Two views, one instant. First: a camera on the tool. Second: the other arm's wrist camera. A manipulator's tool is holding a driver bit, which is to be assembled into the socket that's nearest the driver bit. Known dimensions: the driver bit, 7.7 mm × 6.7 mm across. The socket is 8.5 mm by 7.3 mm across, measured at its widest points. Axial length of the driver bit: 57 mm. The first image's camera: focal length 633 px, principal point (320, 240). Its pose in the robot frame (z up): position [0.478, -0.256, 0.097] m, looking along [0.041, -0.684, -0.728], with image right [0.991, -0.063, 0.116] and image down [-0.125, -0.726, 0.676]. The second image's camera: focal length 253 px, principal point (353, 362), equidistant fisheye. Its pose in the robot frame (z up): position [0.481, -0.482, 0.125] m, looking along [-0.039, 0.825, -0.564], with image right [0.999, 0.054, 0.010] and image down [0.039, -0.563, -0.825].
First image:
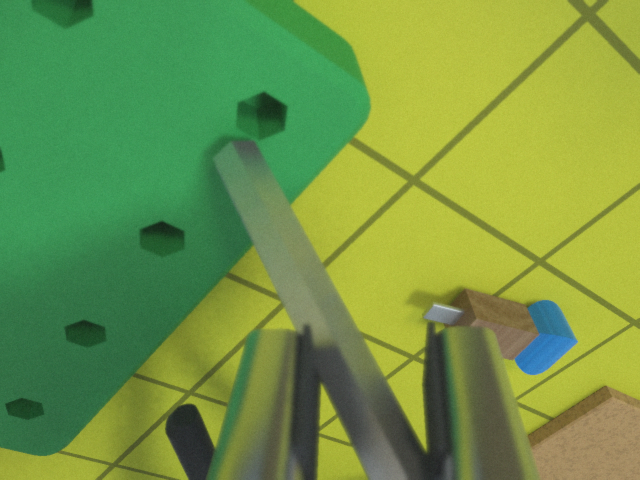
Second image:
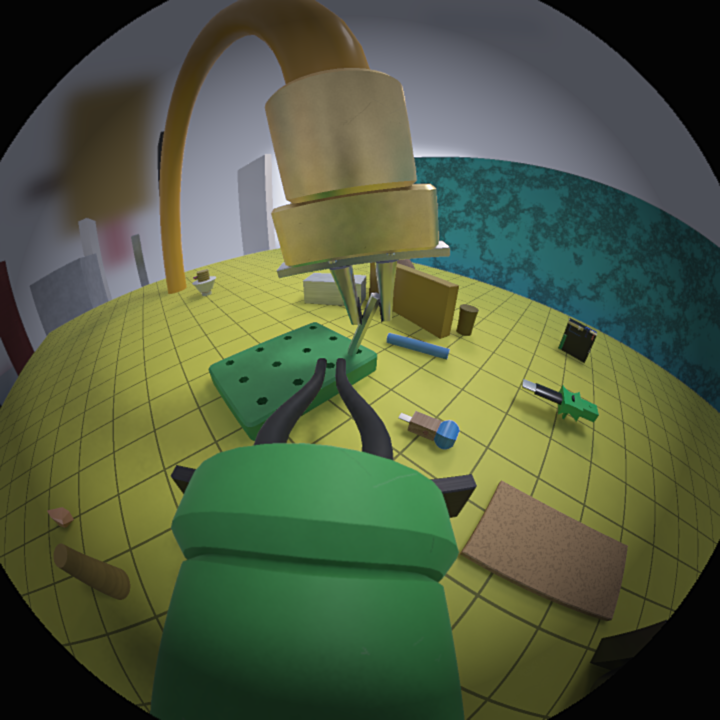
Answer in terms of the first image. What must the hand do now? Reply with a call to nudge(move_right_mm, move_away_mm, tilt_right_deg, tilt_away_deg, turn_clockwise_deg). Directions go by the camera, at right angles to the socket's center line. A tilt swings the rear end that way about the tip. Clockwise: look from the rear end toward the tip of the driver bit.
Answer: nudge(4.2, -5.7, -19, -11, 19)
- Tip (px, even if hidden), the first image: (235, 155)
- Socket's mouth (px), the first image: (261, 116)
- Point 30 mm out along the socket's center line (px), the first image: (274, 258)
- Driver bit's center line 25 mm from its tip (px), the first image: (302, 285)
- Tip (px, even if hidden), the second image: (351, 353)
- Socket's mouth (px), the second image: (357, 351)
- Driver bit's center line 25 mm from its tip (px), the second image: (361, 330)
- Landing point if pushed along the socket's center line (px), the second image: (351, 354)
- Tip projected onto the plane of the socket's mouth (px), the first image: (235, 150)

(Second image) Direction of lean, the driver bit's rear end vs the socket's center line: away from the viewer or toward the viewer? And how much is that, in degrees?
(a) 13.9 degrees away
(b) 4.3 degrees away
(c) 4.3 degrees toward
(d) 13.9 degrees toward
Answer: d

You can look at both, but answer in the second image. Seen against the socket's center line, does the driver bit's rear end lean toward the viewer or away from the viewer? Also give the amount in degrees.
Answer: 13.9 degrees toward

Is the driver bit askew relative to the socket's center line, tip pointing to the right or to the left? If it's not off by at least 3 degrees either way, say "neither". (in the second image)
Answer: Left

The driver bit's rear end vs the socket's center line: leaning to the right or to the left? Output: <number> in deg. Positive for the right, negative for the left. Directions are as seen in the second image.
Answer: 17.0
